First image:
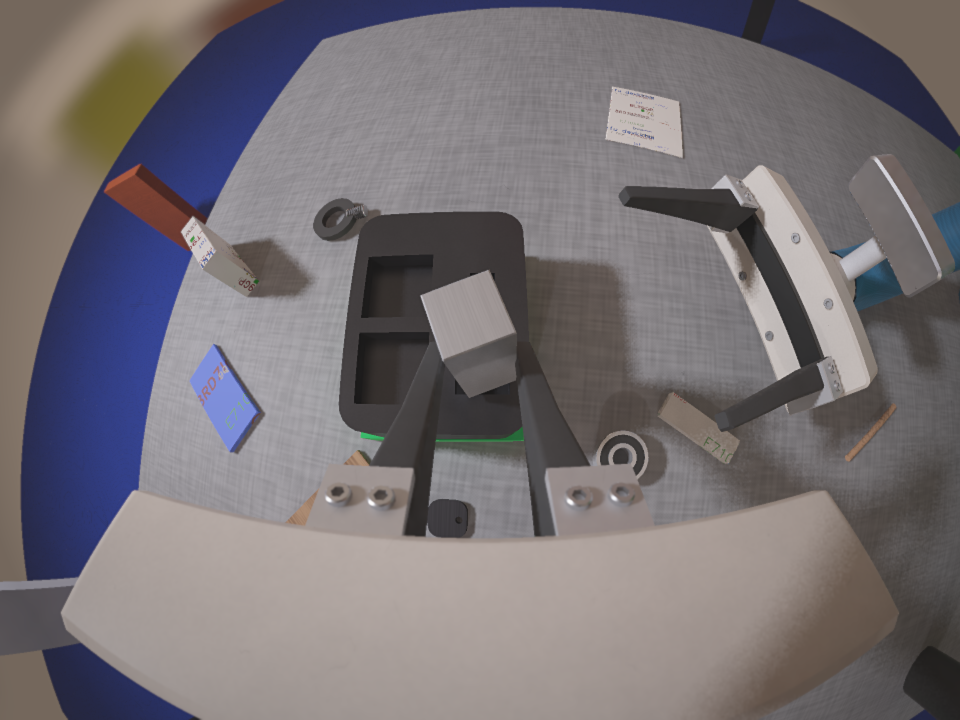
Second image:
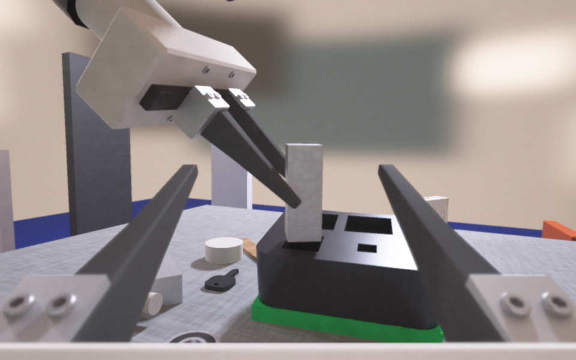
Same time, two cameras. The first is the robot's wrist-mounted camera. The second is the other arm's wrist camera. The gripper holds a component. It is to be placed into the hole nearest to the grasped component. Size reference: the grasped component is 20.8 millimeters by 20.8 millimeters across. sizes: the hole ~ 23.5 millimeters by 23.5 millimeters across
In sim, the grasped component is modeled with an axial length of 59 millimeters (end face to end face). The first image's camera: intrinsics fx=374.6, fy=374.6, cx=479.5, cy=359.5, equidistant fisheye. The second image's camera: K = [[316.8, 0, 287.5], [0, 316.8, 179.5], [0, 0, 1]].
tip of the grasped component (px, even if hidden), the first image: [484, 366]
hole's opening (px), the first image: [482, 367]
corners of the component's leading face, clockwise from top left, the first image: [454, 353], [497, 337], [514, 379], [469, 396]
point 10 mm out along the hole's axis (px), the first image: [482, 361]
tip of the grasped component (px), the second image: [302, 236]
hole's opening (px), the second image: [303, 242]
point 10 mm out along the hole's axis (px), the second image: [303, 227]
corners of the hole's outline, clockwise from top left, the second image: [290, 233], [324, 236], [318, 252], [281, 248]
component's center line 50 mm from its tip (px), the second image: [303, 159]
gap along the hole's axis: 4.2 mm
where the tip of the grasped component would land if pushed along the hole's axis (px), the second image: [302, 242]
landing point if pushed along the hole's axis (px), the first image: [483, 368]
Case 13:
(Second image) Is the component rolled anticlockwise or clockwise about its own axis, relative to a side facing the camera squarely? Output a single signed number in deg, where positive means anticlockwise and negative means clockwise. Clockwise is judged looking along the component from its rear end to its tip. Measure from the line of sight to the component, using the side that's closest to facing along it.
+8
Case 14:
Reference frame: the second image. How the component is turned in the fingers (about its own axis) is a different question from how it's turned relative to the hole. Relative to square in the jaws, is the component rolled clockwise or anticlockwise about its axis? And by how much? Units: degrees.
anticlockwise, 20°
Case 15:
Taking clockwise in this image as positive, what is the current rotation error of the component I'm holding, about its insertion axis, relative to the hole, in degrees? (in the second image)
-20°
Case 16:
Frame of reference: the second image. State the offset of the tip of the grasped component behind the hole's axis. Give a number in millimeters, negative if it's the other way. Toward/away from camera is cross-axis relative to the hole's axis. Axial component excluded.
-0.5
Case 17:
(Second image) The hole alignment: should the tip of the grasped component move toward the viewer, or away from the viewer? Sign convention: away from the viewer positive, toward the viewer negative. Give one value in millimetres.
+0.5
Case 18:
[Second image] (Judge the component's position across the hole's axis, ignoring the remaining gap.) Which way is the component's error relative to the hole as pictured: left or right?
Left
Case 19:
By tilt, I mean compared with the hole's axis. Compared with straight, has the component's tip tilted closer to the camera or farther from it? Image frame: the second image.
Closer to the camera.
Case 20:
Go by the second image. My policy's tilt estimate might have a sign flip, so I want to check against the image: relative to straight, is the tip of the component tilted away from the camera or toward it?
The tip is tilted toward the camera.
